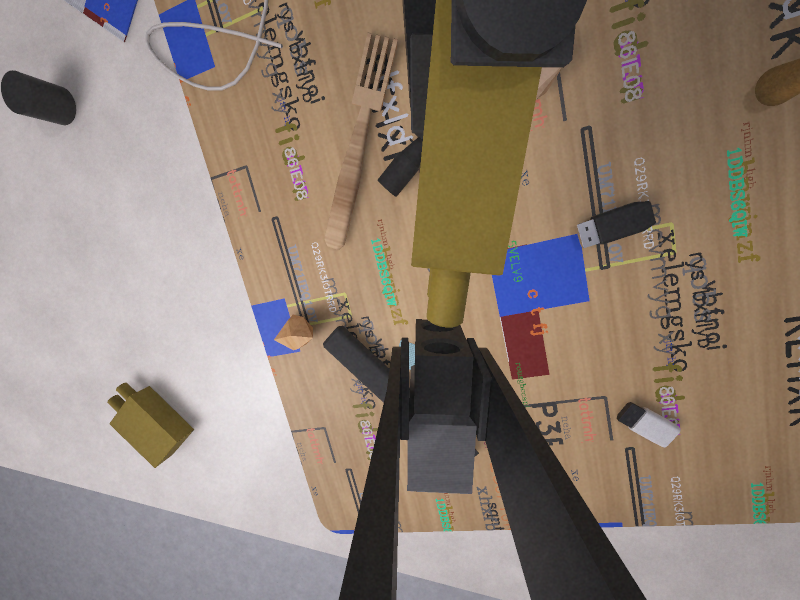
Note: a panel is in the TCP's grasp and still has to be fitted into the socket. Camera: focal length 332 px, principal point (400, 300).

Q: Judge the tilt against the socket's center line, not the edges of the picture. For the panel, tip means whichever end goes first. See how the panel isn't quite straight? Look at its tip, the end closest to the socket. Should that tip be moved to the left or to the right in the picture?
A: Right
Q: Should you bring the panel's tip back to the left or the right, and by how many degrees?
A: The right, 5.2°
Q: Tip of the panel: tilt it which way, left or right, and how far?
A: 5.2° to the right
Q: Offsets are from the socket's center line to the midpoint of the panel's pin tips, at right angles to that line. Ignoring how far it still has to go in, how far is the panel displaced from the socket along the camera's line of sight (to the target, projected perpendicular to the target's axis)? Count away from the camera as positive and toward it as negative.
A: -6.4 mm
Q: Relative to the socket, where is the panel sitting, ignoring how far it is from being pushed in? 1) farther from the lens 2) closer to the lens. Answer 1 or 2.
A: 2
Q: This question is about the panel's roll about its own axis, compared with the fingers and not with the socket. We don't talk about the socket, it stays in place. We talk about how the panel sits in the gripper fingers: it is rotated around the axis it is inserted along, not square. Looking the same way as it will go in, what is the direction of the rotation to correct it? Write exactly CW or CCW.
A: CCW
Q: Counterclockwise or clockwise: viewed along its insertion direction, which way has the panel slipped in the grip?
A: It has slipped clockwise in the grip.
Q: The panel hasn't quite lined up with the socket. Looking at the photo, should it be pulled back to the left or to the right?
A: It should be pulled back to the left.
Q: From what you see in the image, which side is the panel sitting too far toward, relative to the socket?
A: The right
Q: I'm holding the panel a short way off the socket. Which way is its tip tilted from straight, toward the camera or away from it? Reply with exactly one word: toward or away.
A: away
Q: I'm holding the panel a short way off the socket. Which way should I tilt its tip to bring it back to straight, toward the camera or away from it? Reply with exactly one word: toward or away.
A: toward
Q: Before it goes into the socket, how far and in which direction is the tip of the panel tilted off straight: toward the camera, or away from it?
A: 5.4° away from the camera
